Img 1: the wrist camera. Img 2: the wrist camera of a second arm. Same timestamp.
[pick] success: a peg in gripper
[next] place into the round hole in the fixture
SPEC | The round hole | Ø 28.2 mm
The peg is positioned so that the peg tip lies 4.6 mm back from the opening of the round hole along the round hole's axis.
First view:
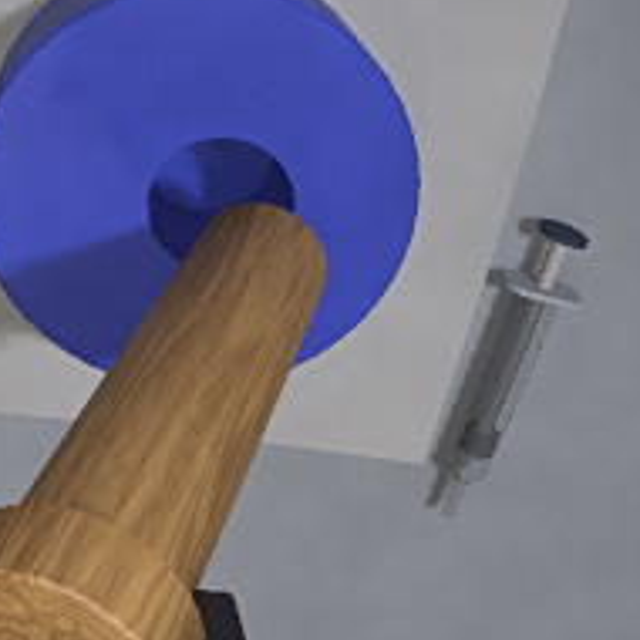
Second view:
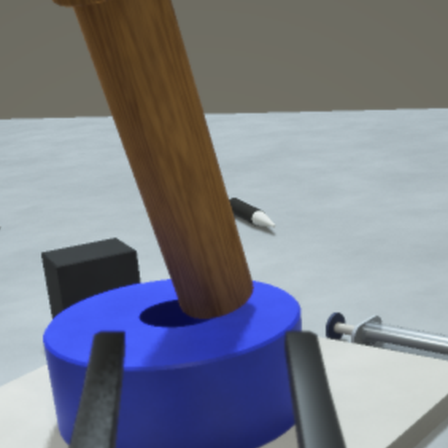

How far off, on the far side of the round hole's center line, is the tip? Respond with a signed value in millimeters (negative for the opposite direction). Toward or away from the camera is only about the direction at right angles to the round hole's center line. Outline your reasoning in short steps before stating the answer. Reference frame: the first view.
The first view: tip at (261, 264), round hole at (221, 206)
The second view: tip at (216, 294), round hole at (180, 312)
Let g be the gap along the axis, d the offset away from the first view's camera, and s the offset to the right in the first view
s ≈ 4.5 mm
In the first view it looks 12.4 mm out along the axis: 0.4 g + 0.92 d - 0.02 s = 12.4
In the second view it looks 4.5 mm out along the axis: 0.94 g - 0.11 d + 0.31 s = 4.5
Solving: g = 4.7 mm, d = 11.6 mm
Answer: 11.6
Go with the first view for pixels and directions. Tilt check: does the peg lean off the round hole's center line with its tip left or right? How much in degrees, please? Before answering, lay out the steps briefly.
Tip at (261, 264)
50 mm back along its center line: (191, 393)
If it were straight, that would be at (299, 405)
The difference has a component of 102.2 px left
At about 6.44 px/mm, that's 102.2 / 6.44 = 15.9 mm
Its tail end leans asin(15.9 / 50) = 19° that way, so its tip points right
Answer: 19° right
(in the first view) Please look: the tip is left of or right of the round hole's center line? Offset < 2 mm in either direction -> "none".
right
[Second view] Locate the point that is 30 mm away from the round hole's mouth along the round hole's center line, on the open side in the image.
(170, 224)
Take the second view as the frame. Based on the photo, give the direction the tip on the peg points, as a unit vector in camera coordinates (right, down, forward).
[0.27, 0.76, 0.60]
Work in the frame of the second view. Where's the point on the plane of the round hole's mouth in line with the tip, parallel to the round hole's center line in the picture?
(217, 307)
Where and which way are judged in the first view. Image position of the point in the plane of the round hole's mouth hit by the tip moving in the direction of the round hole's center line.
(258, 254)
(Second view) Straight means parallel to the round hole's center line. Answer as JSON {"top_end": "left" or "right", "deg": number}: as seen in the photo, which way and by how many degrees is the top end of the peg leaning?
{"top_end": "left", "deg": 11}
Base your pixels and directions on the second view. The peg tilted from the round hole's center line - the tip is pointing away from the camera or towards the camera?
away
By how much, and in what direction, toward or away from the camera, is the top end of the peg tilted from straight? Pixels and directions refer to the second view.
16° toward the camera
